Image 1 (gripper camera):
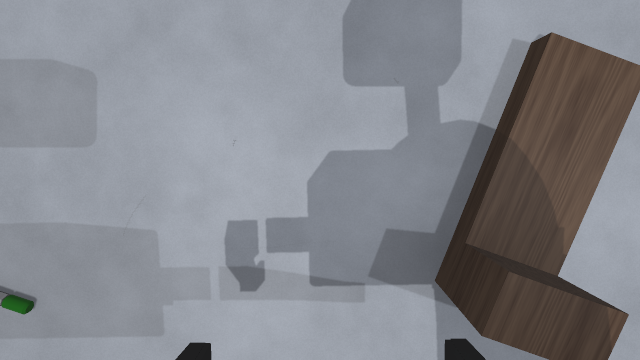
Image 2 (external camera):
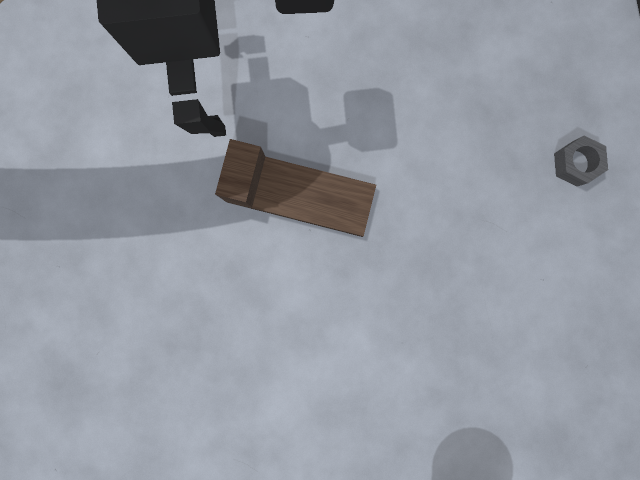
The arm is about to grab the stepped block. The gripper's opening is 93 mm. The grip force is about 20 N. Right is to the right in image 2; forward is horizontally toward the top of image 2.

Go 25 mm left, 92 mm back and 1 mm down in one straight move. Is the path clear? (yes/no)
yes
